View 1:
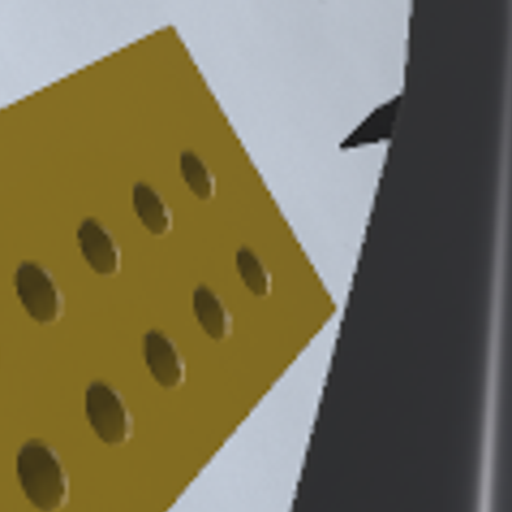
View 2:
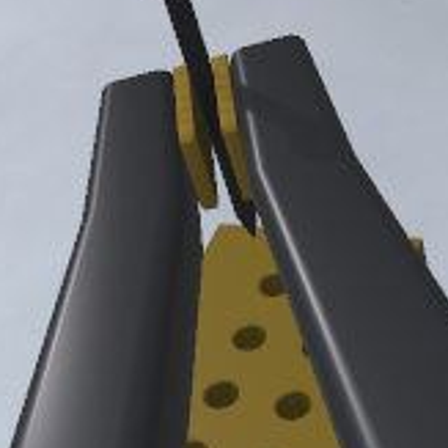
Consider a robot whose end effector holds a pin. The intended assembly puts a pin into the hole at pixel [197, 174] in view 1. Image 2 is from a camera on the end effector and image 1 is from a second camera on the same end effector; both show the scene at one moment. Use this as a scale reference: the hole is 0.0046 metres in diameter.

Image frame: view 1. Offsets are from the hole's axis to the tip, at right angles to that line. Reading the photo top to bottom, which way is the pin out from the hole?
Toward the bottom

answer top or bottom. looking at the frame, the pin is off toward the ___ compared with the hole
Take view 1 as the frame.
bottom

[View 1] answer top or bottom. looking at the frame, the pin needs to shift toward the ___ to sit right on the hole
top

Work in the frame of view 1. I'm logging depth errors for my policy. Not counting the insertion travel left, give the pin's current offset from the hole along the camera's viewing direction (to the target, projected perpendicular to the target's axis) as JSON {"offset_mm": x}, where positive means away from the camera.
{"offset_mm": -6.9}

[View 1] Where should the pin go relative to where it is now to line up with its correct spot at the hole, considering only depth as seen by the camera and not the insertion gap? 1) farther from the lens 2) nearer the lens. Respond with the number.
1
